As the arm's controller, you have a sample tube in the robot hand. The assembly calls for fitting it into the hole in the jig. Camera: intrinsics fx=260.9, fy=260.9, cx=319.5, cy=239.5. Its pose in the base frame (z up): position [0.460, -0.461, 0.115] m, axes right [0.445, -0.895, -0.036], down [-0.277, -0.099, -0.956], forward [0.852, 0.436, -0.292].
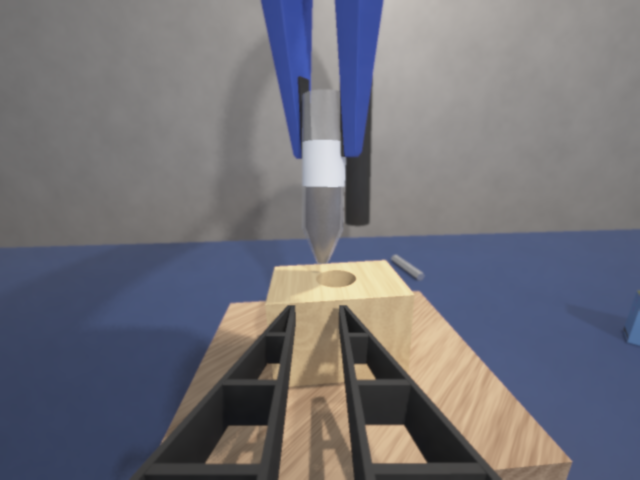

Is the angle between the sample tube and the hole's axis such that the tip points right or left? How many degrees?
left, 3°
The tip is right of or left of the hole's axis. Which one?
left
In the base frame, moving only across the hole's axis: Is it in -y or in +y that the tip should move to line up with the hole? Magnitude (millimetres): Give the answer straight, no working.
-y, 5.9 mm
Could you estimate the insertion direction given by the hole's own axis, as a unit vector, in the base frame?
[0.00, 0.00, -1.00]
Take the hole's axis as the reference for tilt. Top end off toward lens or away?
away
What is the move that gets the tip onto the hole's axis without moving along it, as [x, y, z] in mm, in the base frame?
[2.8, -5.9, 0.0]
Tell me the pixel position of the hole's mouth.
[336, 278]
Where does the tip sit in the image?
[322, 263]
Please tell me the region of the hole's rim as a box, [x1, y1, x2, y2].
[315, 270, 356, 287]
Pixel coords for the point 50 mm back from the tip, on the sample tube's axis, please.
[323, 155]
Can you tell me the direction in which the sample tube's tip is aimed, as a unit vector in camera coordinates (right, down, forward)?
[-0.01, 0.97, 0.23]
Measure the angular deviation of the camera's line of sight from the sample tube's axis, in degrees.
72°
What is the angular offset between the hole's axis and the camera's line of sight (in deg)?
65°
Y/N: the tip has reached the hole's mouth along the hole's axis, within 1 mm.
no
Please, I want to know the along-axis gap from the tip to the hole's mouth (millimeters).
7.9 mm
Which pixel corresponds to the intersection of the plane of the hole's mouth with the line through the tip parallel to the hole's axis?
[322, 278]
